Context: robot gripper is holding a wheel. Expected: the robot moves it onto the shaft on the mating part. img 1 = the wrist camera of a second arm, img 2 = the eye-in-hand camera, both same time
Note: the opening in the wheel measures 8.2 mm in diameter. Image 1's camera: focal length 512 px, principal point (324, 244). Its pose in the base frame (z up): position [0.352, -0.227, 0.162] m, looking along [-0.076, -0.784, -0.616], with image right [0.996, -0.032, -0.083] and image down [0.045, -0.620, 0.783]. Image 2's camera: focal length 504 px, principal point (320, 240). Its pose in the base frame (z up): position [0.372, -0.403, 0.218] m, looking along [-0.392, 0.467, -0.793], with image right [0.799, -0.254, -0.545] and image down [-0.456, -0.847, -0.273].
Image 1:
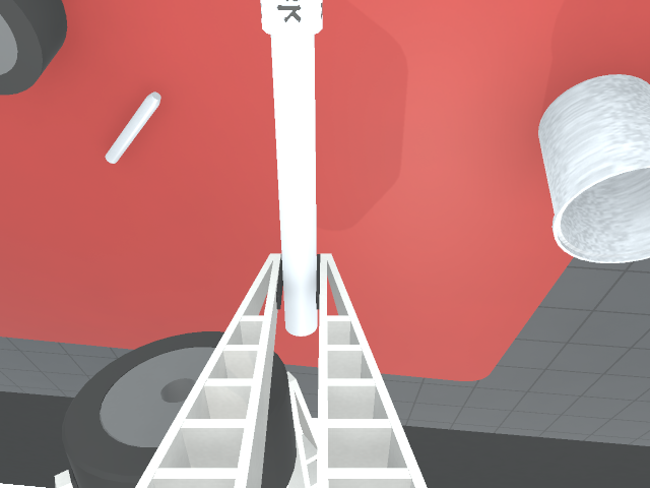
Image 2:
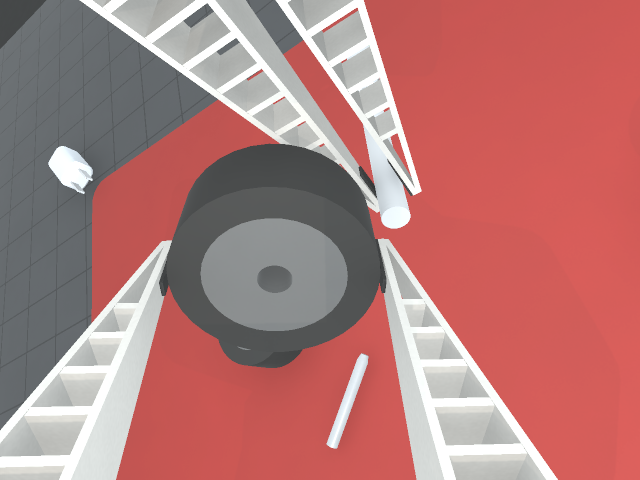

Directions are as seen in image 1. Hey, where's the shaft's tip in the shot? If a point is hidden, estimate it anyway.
(301, 325)
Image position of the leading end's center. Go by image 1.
(179, 390)
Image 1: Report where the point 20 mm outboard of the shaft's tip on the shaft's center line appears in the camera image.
(303, 384)
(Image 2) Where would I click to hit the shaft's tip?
(395, 217)
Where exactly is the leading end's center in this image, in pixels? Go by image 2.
(277, 227)
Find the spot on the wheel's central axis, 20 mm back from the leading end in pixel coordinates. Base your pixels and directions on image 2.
(274, 276)
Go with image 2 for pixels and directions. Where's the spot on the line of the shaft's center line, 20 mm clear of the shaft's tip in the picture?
(408, 271)
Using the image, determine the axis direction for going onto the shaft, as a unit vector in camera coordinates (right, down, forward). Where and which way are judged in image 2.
[-0.04, -0.69, 0.72]
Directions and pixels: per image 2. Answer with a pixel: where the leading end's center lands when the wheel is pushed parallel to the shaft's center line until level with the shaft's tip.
(277, 218)
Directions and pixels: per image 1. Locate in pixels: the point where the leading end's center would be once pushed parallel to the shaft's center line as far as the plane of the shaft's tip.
(176, 377)
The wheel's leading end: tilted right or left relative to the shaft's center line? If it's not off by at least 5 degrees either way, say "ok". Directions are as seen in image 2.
ok
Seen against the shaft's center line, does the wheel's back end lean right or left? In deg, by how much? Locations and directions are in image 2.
Right, 1 degree
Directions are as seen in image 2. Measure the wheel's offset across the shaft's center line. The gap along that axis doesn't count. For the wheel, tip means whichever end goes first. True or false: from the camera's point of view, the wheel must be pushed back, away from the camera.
True
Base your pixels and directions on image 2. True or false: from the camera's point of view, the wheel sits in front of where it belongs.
True
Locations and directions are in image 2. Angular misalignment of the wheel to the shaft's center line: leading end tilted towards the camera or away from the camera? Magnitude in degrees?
Away, 8 degrees
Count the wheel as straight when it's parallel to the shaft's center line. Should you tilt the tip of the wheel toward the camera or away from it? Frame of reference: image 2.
toward
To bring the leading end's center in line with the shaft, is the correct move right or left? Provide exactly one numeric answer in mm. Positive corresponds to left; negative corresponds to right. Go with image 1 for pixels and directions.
-29.7
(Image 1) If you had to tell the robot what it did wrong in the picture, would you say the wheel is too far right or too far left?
I'd say it's too far left.
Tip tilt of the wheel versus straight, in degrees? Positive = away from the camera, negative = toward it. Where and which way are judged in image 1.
+8°
